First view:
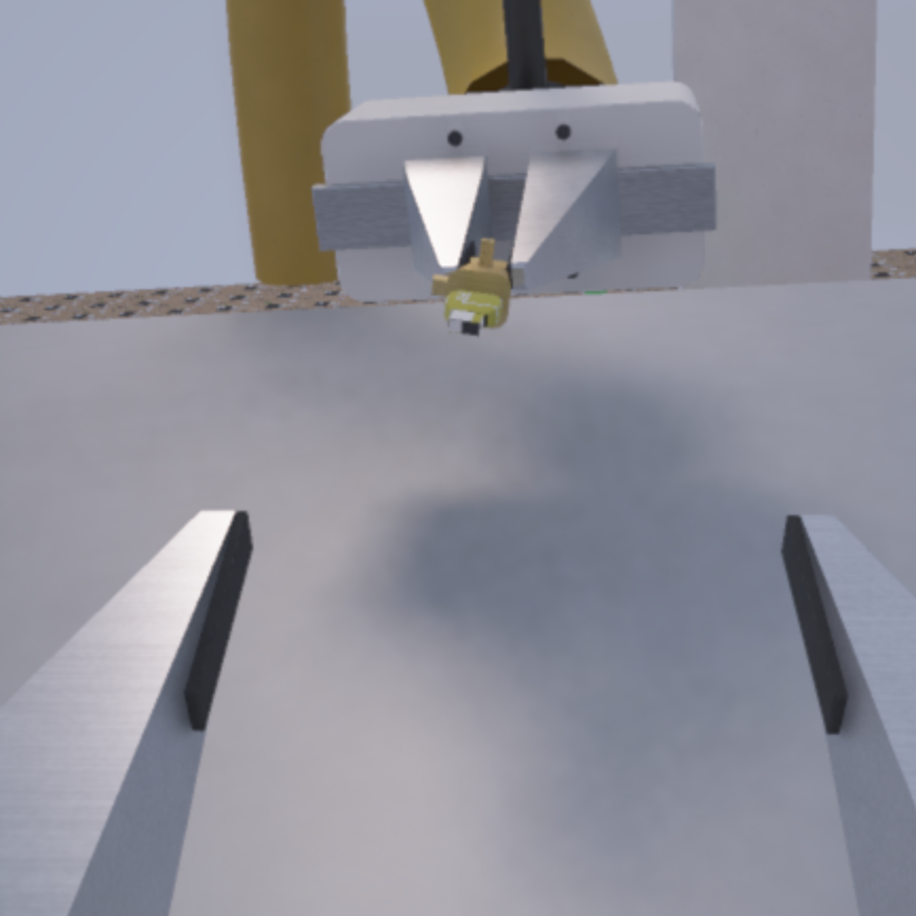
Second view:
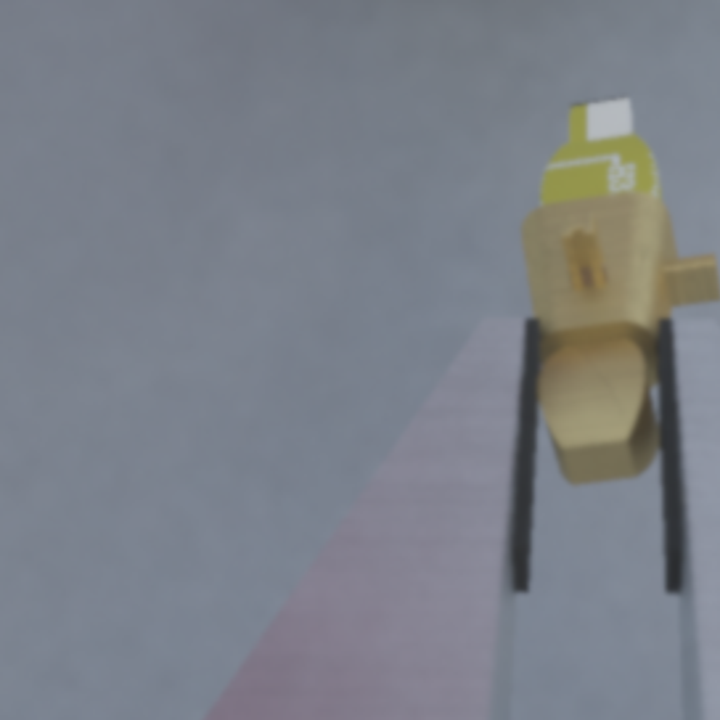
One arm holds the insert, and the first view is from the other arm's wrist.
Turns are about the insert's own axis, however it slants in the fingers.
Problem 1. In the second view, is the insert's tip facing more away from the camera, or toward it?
Away
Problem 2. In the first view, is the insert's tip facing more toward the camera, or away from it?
Toward
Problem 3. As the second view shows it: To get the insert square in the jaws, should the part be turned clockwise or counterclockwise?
Clockwise
